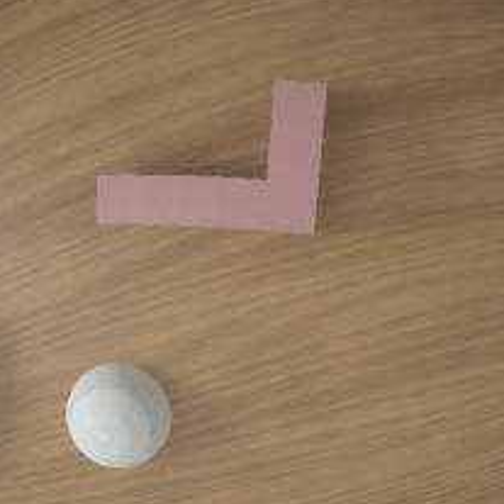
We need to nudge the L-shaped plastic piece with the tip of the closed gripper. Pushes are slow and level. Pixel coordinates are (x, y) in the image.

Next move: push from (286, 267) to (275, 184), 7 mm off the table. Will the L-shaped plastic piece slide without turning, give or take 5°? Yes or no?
No
